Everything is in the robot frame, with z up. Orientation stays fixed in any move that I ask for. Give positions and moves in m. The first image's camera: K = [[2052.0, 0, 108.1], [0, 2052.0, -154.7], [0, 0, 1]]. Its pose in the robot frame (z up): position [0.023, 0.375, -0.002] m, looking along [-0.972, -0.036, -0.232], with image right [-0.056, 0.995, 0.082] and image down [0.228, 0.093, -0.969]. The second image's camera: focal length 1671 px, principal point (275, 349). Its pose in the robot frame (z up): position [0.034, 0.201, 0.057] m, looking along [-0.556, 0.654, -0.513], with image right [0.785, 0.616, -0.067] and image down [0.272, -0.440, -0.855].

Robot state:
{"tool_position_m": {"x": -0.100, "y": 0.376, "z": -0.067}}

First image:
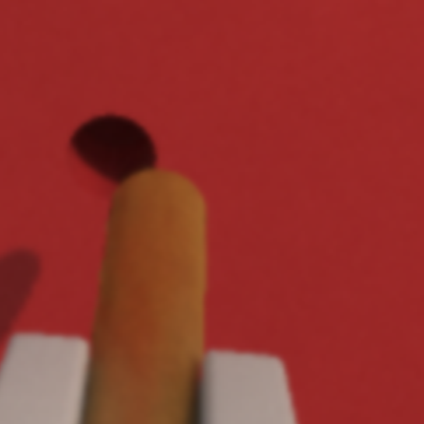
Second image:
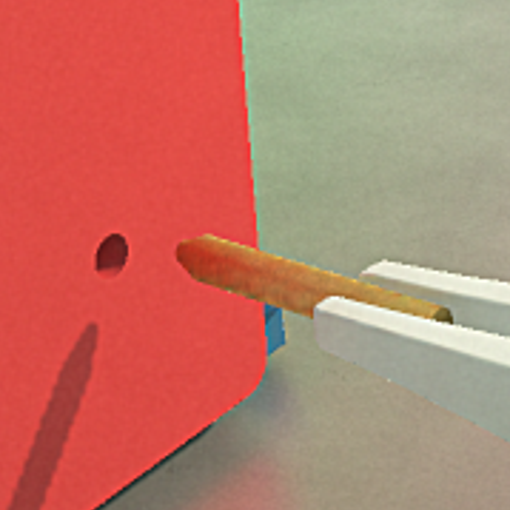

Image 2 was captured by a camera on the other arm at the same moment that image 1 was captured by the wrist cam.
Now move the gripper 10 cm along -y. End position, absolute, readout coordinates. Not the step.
{"x": -0.100, "y": 0.276, "z": -0.067}

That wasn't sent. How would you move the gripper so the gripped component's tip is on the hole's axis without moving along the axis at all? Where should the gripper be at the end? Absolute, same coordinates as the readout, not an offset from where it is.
{"x": -0.100, "y": 0.372, "z": -0.069}
